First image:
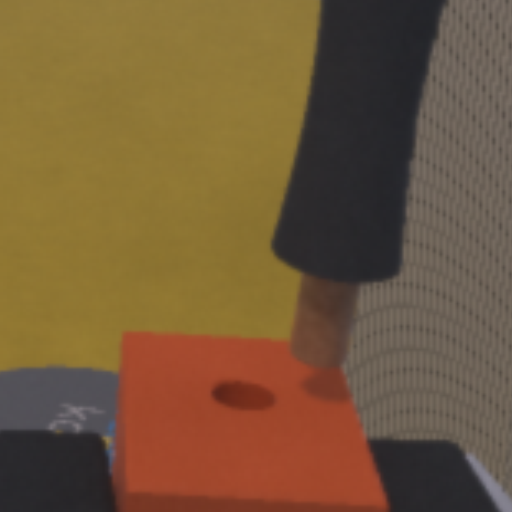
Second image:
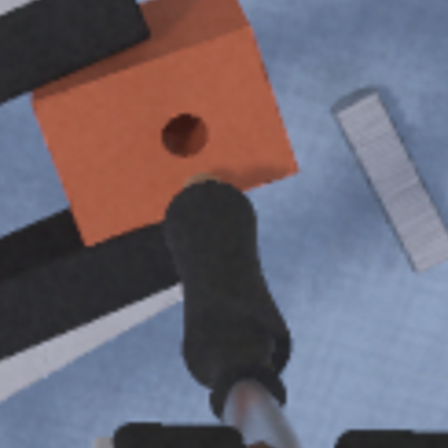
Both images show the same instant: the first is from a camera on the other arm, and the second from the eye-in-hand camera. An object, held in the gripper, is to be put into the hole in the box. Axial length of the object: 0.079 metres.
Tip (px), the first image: [317, 354]
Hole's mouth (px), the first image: [244, 393]
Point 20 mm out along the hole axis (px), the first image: [266, 167]
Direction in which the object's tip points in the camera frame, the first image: [-0.09, 0.93, 0.35]
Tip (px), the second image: [202, 191]
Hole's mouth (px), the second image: [185, 136]
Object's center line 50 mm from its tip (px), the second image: [252, 418]
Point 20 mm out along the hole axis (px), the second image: [202, 195]
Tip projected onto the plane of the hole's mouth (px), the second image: [198, 179]
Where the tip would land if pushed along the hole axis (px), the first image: [312, 398]
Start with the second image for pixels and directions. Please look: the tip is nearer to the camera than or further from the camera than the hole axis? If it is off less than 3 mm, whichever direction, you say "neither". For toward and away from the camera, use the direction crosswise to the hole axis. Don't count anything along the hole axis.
Further
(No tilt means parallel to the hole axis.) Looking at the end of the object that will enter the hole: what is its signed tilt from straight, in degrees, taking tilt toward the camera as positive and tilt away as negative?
3°
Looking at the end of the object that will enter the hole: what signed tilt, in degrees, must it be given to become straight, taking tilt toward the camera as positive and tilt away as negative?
-3°
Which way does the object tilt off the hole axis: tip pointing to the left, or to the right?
Right
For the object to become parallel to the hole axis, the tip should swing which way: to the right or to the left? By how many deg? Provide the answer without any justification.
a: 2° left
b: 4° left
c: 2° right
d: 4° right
a
